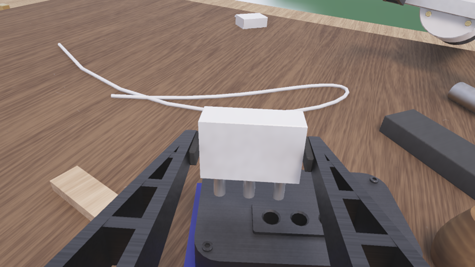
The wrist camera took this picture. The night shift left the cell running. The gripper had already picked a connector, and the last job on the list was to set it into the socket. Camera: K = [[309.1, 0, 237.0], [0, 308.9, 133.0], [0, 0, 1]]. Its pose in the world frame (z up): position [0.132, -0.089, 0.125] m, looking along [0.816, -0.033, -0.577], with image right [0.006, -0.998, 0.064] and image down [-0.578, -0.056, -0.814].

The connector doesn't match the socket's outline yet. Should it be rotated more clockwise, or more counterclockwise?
It should be rotated more counterclockwise.
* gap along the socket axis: 9 mm
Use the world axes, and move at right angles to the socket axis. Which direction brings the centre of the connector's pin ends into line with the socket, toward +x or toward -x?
-x
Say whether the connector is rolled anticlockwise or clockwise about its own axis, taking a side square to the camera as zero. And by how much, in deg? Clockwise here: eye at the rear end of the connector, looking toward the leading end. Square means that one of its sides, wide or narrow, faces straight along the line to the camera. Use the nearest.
0°
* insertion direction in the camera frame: [-0.06, 0.81, 0.58]
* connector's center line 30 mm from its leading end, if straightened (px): [255, 135]
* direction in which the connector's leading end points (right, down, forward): [-0.02, 0.88, 0.48]
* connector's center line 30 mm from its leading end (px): [252, 130]
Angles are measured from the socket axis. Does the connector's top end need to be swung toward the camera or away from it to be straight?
The top end needs to be swung toward the camera.
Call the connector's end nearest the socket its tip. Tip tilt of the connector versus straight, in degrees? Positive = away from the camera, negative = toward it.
-6°
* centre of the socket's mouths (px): [299, 218]
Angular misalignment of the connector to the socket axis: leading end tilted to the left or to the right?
right
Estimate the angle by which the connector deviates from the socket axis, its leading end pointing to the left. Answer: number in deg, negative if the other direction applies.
-4
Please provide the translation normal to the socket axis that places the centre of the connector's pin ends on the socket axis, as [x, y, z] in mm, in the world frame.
[-3.7, -22.1, 0.0]
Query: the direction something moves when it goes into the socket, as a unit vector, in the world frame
[0.00, 0.00, -1.00]
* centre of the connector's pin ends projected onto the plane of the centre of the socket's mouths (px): [246, 208]
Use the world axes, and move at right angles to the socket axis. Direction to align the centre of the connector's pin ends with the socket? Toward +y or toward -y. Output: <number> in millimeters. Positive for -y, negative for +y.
22
